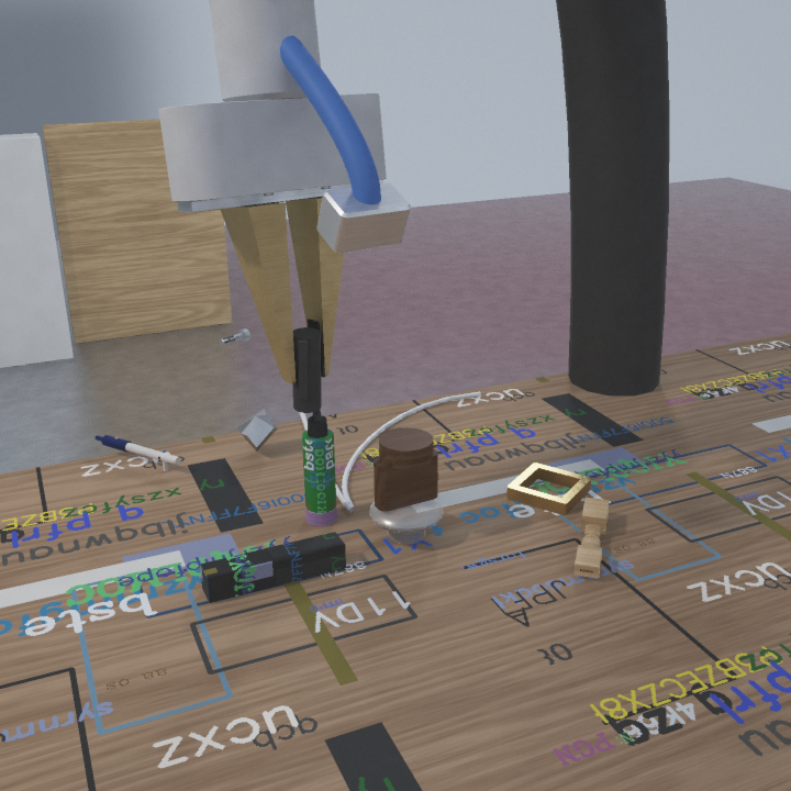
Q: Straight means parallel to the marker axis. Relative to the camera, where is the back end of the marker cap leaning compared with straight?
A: Toward the camera

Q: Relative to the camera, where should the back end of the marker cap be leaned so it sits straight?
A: Away from the camera

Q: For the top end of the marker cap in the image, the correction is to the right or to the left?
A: left

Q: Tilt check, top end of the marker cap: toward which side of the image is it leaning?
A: Right

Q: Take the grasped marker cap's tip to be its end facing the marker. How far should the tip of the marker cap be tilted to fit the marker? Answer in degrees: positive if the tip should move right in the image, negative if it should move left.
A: +2°

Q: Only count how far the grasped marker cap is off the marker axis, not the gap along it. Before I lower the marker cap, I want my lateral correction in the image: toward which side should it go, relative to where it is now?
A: The right.

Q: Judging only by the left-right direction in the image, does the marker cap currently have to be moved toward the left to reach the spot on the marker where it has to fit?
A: No

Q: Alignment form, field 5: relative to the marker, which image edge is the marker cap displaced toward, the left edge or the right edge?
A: Left edge
